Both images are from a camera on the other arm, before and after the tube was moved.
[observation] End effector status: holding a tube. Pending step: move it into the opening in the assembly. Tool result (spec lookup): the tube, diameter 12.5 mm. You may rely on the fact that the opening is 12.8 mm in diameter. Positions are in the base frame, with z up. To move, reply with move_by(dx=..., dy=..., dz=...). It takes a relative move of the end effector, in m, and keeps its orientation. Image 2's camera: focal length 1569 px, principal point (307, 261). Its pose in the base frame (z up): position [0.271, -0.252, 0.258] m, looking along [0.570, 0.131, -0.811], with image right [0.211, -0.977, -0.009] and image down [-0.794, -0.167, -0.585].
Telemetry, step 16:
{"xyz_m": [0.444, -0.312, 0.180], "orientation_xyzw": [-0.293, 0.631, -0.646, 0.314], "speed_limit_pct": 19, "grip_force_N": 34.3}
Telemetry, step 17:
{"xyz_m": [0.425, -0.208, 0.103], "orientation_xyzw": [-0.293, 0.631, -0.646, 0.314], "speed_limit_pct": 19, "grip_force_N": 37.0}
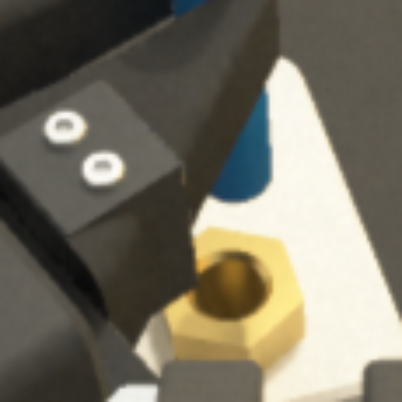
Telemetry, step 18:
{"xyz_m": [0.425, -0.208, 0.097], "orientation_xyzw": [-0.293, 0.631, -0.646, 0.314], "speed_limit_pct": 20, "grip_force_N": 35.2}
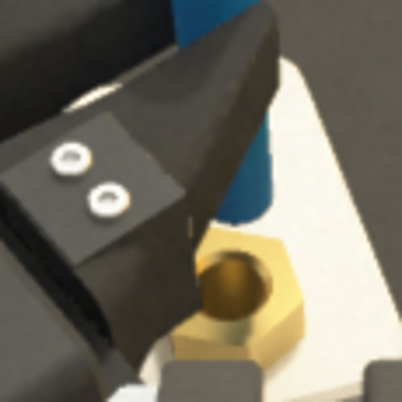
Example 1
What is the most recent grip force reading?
35.2 N

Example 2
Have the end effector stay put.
move_by(dx=0.000, dy=0.000, dz=0.000)

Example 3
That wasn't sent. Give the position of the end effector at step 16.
[0.444, -0.312, 0.180]
